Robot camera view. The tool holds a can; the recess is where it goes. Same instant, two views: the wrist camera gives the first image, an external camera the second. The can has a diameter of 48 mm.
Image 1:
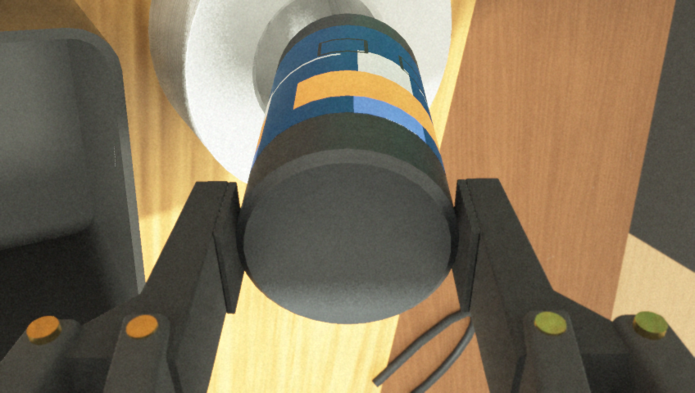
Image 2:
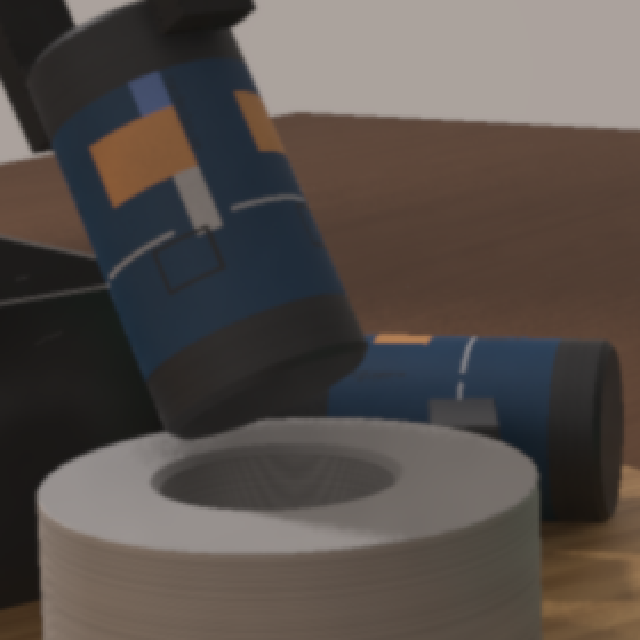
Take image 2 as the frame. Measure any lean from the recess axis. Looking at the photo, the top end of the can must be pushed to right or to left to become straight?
right
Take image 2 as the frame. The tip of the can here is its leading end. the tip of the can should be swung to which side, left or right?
left
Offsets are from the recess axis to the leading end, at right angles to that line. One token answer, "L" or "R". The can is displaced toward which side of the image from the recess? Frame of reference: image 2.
L
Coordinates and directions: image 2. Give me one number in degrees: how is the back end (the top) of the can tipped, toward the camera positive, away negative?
-24.1°
